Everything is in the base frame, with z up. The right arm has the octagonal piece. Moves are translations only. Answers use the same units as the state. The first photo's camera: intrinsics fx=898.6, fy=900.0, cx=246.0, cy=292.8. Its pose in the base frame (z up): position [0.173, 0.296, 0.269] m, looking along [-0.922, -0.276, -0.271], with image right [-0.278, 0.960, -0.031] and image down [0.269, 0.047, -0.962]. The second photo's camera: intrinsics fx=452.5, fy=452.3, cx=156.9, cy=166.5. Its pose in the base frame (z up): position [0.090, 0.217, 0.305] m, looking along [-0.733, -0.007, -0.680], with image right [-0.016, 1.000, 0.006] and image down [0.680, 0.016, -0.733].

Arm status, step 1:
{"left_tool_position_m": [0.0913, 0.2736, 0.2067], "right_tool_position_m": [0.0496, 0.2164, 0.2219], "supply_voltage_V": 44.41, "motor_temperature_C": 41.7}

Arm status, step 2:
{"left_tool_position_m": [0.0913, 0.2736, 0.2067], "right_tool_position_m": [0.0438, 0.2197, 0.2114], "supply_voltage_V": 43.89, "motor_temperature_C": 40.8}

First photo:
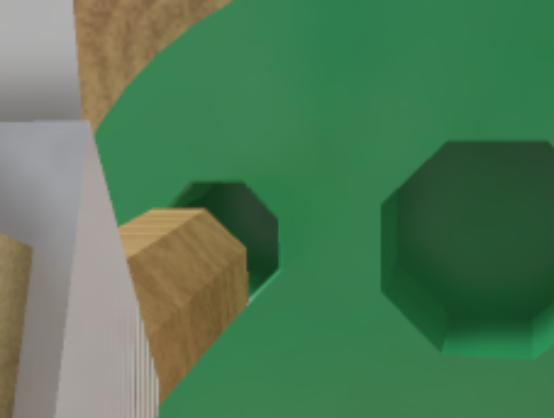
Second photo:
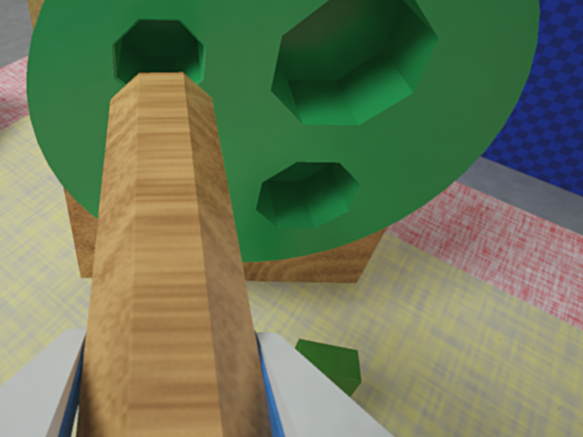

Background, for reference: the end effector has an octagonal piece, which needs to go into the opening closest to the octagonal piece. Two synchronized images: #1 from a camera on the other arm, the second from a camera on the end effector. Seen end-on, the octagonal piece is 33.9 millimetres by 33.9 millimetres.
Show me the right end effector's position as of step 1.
[0.0496, 0.2164, 0.2219]
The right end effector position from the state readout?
[0.0438, 0.2197, 0.2114]
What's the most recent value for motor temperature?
40.8 C
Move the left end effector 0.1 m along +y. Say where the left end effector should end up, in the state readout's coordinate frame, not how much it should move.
[0.0913, 0.3736, 0.2067]
